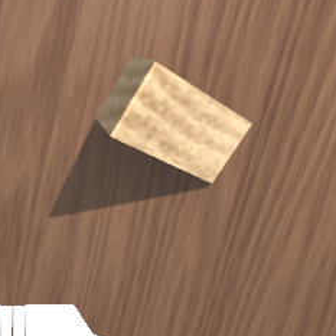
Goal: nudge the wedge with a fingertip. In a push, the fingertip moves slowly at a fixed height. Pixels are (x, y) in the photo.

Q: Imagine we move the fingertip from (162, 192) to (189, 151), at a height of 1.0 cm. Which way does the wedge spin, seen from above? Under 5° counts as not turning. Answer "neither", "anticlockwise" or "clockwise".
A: anticlockwise
